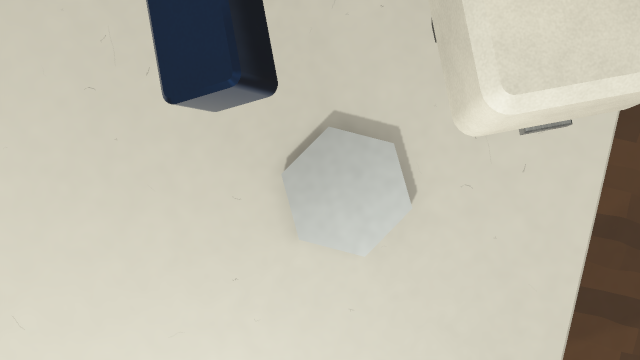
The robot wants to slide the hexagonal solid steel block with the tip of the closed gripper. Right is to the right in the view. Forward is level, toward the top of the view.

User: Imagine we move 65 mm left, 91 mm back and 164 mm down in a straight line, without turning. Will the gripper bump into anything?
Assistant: Yes
